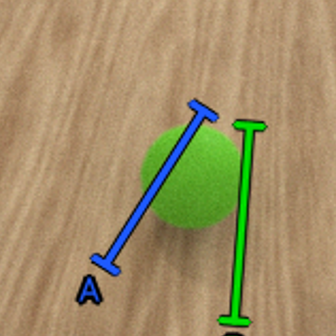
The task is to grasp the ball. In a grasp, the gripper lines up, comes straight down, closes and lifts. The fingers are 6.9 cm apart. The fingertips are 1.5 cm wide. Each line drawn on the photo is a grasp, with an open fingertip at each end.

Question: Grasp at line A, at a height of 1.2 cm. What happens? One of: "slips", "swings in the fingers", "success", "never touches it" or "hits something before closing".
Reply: success
